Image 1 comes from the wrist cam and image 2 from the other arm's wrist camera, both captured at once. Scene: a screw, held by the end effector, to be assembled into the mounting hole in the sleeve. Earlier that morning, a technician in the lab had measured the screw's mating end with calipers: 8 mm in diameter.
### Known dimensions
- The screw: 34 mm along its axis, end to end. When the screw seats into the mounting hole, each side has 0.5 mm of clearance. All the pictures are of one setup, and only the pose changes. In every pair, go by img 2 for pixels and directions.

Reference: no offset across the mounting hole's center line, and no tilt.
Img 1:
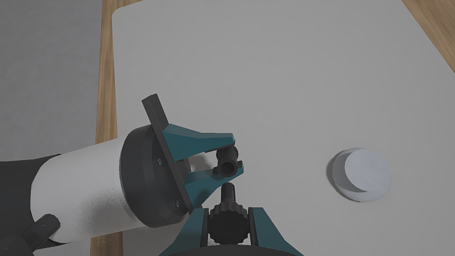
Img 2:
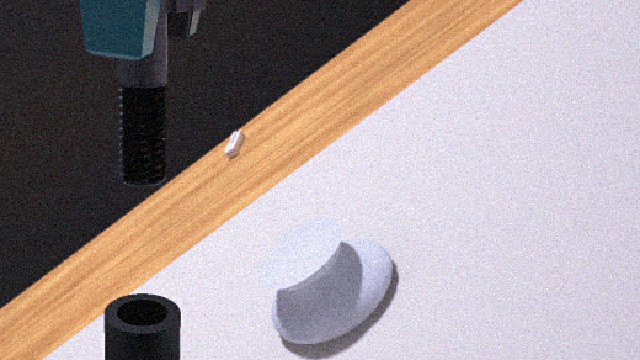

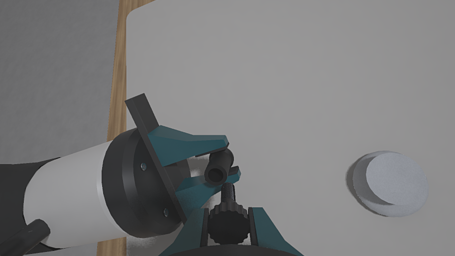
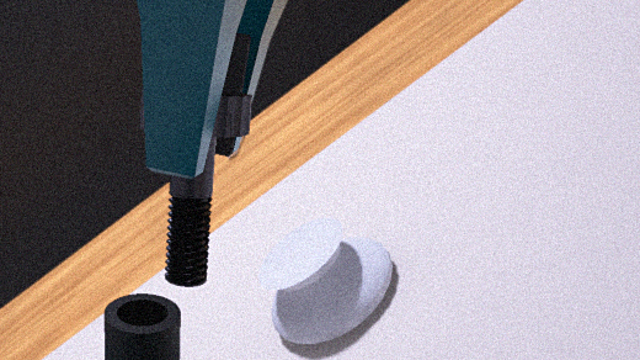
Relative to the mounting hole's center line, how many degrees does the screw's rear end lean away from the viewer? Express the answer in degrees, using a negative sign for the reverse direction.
7

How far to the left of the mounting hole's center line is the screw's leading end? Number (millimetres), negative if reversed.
-7.7
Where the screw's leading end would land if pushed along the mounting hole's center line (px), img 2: (185, 297)
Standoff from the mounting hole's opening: 3.7 mm

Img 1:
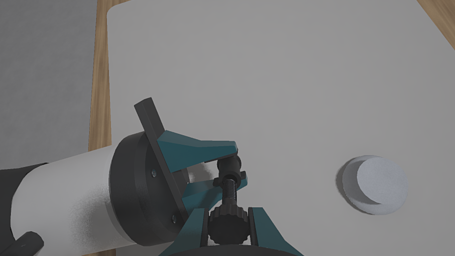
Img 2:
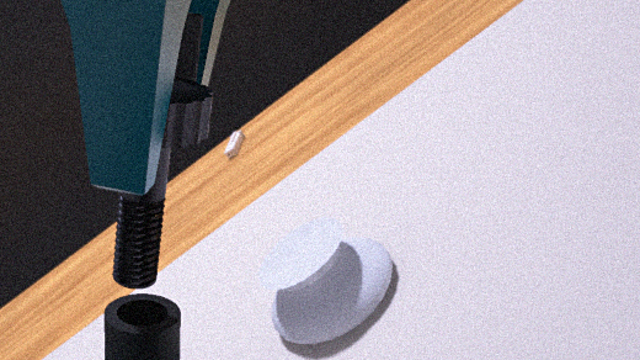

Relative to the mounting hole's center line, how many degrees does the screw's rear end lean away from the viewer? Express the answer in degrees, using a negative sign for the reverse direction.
-4

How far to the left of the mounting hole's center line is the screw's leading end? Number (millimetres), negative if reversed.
1.4
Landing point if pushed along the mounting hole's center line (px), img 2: (134, 311)
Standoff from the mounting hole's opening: 6.5 mm

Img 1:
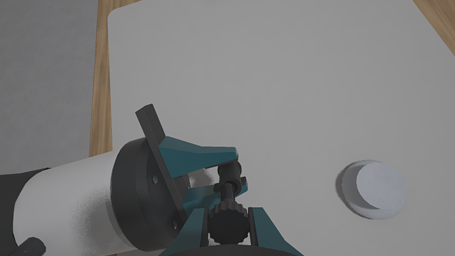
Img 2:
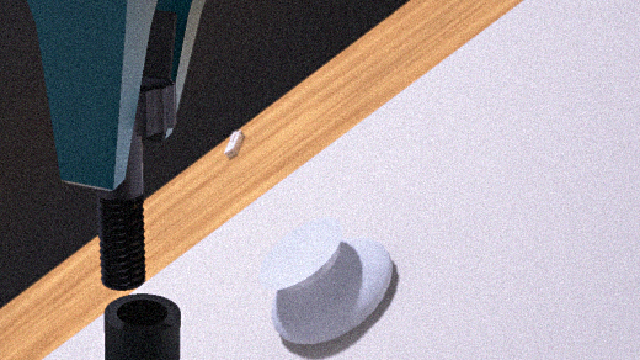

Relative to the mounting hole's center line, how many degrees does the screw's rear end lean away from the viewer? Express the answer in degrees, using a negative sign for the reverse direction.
1

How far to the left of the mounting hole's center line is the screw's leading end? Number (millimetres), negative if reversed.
3.2
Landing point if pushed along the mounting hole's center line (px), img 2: (123, 314)
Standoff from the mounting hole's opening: 6.6 mm

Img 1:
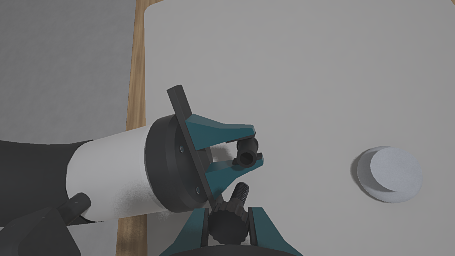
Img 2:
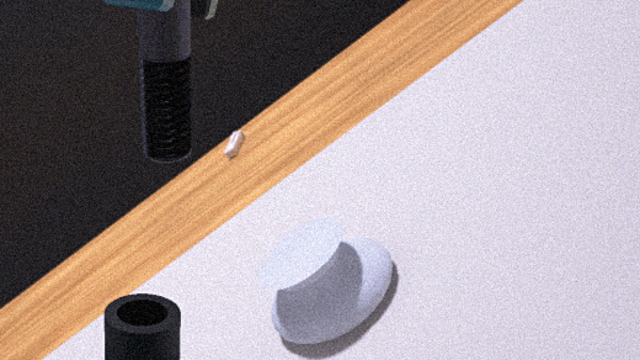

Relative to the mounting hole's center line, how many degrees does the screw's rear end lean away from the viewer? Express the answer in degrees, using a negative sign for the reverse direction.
-9

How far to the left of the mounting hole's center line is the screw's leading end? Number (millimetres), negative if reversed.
-4.0
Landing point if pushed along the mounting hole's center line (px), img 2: (165, 319)
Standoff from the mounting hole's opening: 30.1 mm
